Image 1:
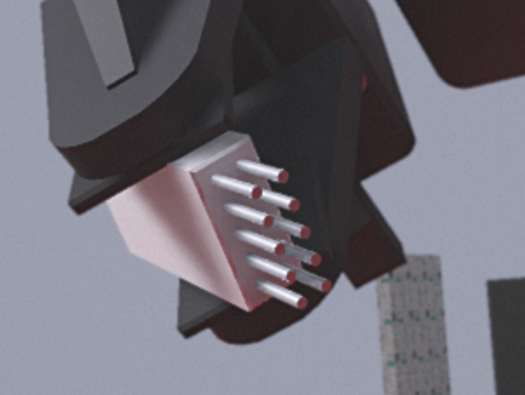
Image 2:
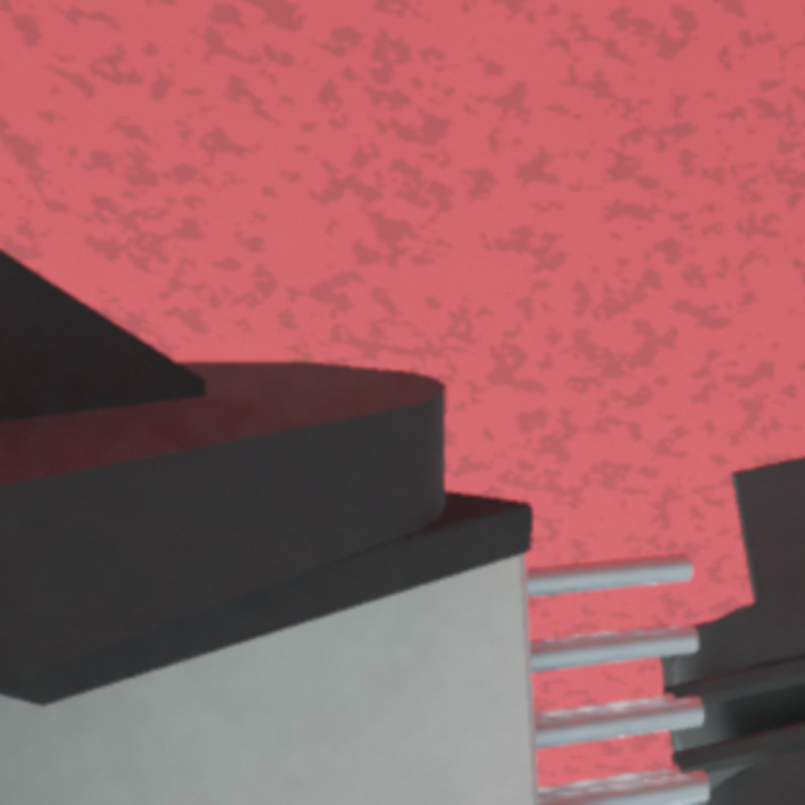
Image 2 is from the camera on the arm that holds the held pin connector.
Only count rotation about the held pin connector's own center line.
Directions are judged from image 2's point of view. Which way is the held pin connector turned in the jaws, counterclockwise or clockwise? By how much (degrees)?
14° counterclockwise
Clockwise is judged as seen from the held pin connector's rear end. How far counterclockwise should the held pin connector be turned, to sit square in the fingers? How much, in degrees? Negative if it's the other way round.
-14
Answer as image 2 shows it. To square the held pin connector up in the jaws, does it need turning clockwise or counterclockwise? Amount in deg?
14° clockwise
